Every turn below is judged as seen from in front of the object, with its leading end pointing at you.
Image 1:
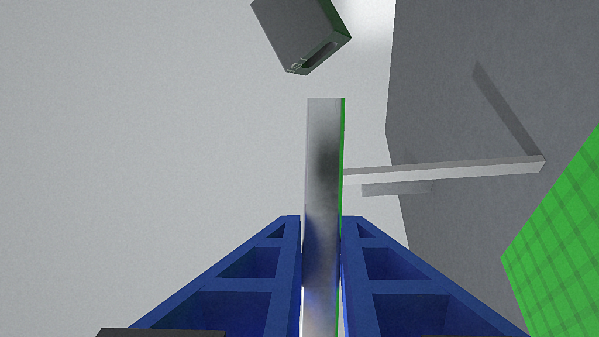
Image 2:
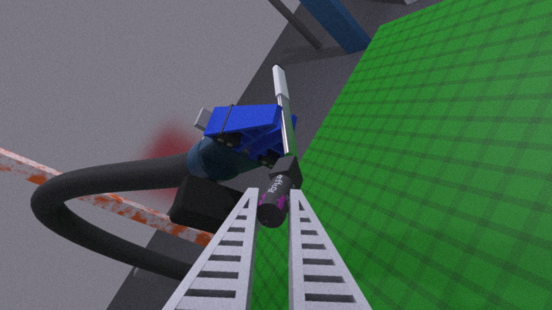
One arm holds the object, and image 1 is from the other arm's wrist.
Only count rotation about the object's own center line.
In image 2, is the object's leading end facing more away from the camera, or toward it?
away
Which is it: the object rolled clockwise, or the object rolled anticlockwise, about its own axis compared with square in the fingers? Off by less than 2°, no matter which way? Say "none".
clockwise
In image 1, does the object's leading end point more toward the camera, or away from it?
toward
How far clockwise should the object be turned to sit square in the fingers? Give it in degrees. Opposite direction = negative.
-21
